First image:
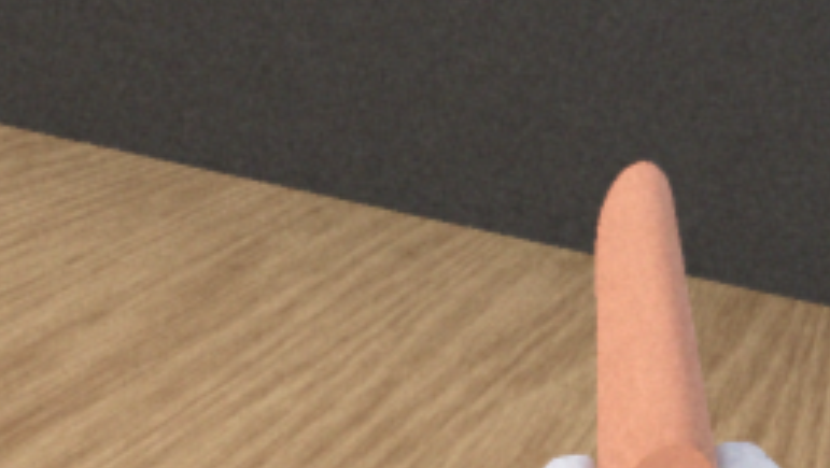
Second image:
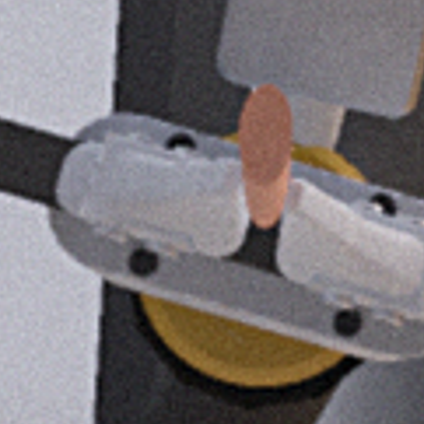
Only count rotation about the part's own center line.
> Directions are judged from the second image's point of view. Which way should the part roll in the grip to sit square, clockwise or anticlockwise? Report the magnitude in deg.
Clockwise, 14°
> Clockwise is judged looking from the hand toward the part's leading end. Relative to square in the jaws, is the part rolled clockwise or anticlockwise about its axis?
Clockwise
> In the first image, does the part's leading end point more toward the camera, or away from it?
Away
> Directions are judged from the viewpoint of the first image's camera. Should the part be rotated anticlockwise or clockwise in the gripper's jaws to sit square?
Anticlockwise
